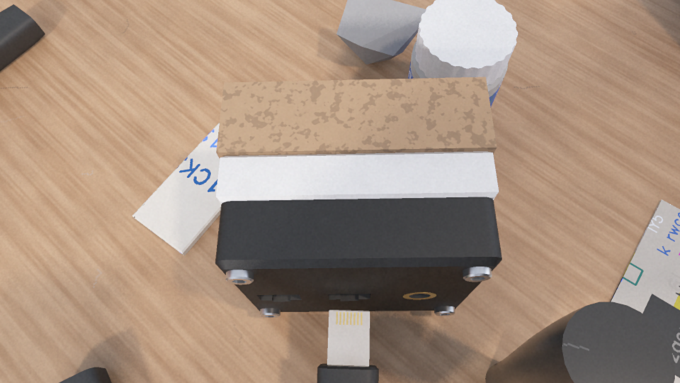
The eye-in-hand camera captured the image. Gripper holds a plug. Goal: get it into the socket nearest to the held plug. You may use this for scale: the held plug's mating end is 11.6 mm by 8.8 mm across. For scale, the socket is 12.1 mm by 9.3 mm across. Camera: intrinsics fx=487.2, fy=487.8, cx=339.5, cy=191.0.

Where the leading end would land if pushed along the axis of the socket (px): [349, 299]
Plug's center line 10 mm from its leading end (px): [348, 346]
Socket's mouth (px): [349, 296]
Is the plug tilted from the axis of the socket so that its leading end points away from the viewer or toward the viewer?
Toward
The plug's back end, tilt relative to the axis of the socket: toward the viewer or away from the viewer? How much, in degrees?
8° away
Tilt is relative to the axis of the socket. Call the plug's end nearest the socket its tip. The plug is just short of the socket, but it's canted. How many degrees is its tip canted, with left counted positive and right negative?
-2°
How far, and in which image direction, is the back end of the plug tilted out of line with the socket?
2° to the left
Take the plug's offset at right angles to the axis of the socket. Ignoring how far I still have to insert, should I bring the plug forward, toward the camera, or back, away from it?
I should bring it forward.
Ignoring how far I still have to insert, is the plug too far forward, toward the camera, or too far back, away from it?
It's too far back.
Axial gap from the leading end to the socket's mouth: 3.4 mm
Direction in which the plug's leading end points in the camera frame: [0.03, -0.96, 0.27]
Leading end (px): [349, 310]
